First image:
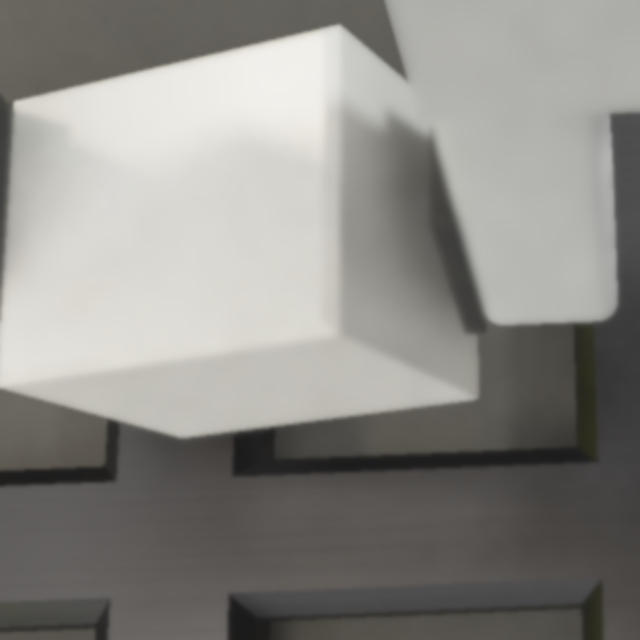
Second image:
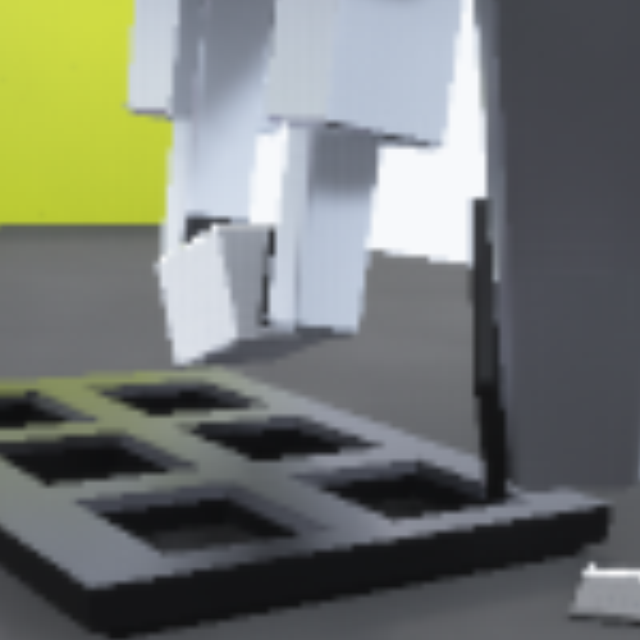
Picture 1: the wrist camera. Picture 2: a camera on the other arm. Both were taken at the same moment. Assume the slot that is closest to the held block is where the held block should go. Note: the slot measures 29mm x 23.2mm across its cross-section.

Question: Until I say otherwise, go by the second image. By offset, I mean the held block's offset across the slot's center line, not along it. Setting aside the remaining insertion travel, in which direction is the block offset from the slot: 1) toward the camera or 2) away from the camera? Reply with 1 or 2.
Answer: 2

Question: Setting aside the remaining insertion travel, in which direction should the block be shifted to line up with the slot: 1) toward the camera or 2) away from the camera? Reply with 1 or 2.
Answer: 1

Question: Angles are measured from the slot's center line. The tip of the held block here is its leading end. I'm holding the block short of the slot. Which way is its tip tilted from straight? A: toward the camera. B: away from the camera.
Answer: A

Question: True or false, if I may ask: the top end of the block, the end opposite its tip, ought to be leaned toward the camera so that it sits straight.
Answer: True

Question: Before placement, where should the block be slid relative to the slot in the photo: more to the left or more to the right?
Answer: It should be slid more to the right.

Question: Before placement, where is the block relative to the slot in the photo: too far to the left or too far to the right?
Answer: It's too far to the left.

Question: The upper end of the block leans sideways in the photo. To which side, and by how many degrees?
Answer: Left, 10°

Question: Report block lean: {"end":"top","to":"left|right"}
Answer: {"end":"top","to":"left"}
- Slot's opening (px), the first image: [415, 326]
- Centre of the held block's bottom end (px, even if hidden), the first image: [330, 293]
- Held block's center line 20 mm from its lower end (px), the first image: [167, 211]
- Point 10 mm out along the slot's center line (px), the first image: [395, 290]
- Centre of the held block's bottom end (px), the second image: [258, 352]
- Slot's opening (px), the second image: [279, 436]
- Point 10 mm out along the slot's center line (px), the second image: [278, 384]
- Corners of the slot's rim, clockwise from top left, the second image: [188, 427], [294, 417], [371, 446], [261, 458]
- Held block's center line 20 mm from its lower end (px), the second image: [238, 246]
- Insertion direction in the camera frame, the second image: [-0.06, 0.95, 0.32]
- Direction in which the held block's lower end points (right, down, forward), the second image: [0.17, 0.98, 0.08]
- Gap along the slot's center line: 15.5 mm
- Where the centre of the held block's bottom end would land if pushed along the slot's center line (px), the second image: [258, 433]
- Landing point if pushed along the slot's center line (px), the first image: [369, 348]

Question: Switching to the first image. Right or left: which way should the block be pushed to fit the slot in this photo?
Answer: It should be pushed to the right.

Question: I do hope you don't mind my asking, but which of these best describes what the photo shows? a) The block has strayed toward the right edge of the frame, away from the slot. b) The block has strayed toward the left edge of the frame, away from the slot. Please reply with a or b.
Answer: b
